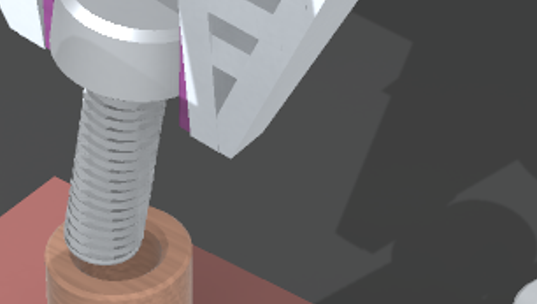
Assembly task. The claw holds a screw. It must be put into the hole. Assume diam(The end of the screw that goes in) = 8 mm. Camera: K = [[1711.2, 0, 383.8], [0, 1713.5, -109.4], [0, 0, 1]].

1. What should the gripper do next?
Tilt the screw's back end 8° to the left and 5° further from the camera, pivoting on its tip. Move the screw 2 mm to the right and 1 mm nearer to the camera. Then slide it straight in.
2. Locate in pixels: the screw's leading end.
(102, 238)
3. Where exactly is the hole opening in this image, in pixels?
(118, 247)
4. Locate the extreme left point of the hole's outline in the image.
(75, 250)
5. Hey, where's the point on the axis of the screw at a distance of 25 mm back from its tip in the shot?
(133, 44)
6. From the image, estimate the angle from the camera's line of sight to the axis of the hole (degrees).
49°
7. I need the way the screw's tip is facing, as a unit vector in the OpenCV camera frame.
[-0.20, 0.82, 0.53]
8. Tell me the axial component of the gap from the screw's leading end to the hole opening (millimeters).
1 mm
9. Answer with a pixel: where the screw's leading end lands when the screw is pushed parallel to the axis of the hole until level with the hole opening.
(103, 243)
